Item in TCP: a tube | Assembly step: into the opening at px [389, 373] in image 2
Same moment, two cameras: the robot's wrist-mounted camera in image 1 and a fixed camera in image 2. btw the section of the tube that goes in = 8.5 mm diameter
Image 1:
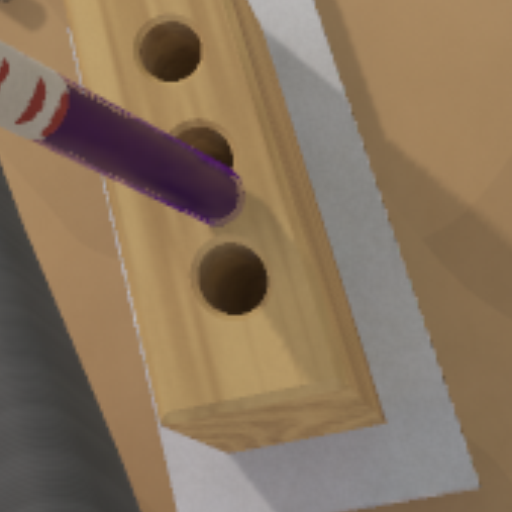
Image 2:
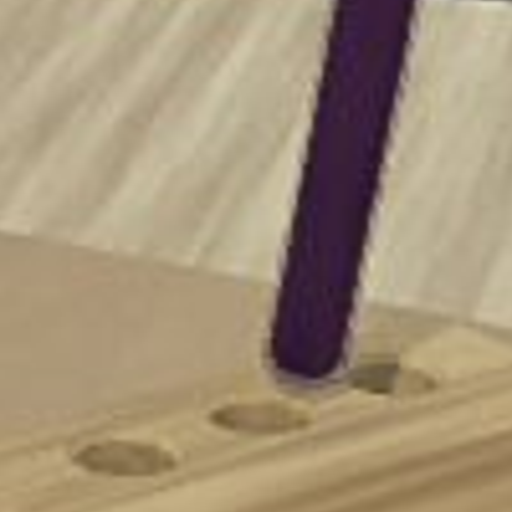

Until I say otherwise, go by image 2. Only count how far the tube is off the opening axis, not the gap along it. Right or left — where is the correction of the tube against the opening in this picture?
Right
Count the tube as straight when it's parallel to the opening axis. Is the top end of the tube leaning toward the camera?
Yes
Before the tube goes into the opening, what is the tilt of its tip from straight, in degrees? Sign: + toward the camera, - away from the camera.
-12°
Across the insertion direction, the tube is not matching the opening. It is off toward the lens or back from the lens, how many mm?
Toward the lens, 5.8 mm.
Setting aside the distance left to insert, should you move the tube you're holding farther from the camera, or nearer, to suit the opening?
Farther
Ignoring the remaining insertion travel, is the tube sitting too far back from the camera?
No.
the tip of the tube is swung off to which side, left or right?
left
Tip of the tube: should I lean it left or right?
Right.
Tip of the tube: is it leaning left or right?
Left.
